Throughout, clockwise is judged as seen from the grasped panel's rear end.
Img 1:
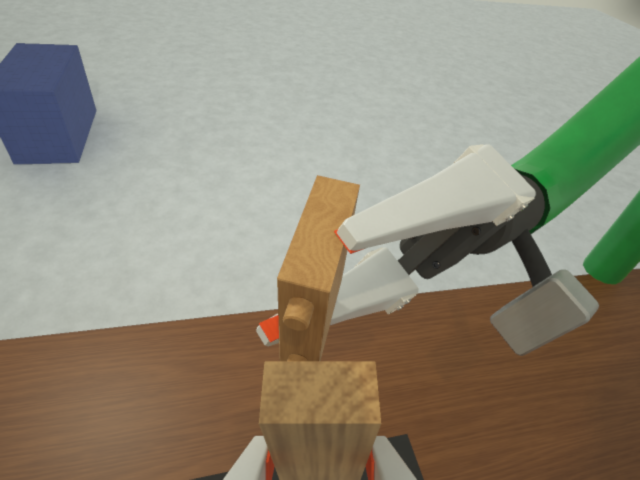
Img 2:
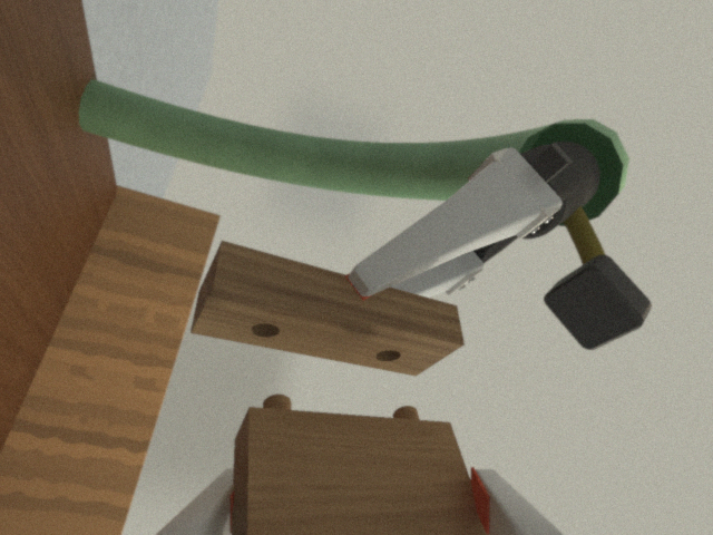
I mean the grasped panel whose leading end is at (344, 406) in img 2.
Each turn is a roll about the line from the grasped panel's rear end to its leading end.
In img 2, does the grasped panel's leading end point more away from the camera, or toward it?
away

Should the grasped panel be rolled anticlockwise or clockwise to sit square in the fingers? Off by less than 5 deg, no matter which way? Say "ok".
anticlockwise
